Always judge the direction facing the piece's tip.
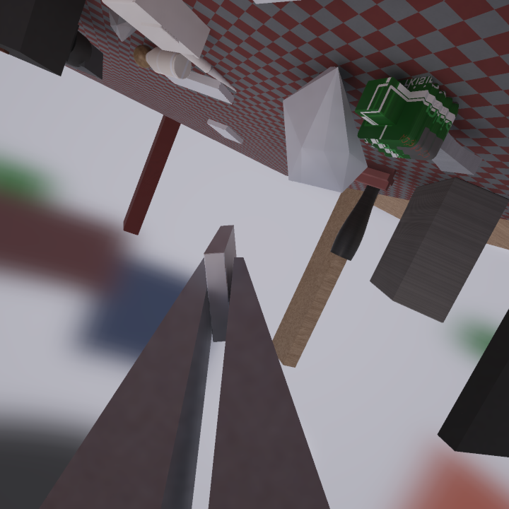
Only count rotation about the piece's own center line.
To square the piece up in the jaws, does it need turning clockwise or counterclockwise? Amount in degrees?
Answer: 4 deg counterclockwise
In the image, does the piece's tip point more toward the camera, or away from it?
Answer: away
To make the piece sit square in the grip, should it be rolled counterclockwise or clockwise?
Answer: counterclockwise
